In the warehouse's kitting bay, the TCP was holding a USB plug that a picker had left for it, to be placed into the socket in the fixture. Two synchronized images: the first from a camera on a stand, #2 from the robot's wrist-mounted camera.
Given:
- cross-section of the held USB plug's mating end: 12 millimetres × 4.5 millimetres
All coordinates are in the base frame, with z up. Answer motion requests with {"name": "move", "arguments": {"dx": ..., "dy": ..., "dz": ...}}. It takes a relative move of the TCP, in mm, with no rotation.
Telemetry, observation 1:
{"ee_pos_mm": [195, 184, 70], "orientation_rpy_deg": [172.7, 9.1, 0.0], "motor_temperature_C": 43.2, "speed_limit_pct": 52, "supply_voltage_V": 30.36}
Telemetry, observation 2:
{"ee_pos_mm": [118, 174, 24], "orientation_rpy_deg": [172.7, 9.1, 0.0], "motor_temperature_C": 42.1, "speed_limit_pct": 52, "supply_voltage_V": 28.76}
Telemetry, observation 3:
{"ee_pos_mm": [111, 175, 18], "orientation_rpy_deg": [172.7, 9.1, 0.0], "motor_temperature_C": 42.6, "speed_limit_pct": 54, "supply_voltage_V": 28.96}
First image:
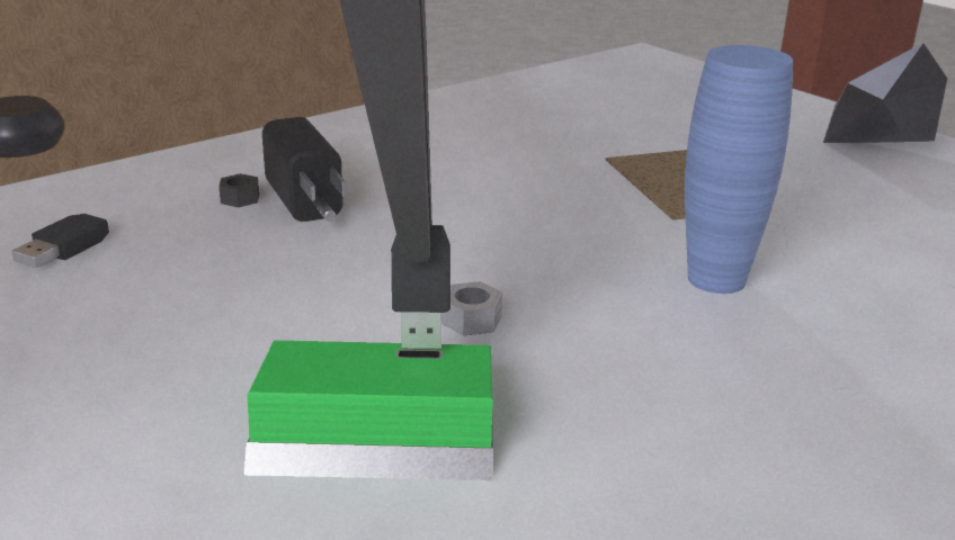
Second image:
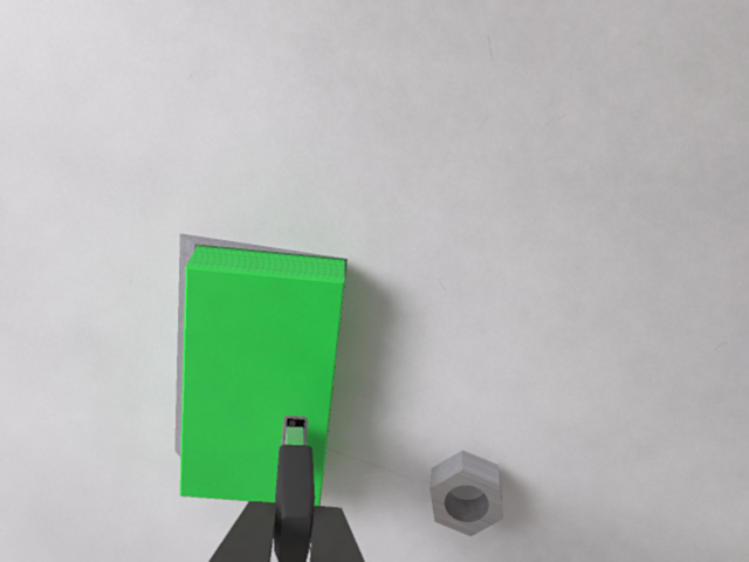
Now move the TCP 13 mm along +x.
{"name": "move", "arguments": {"dx": 13, "dy": 0, "dz": 0}}
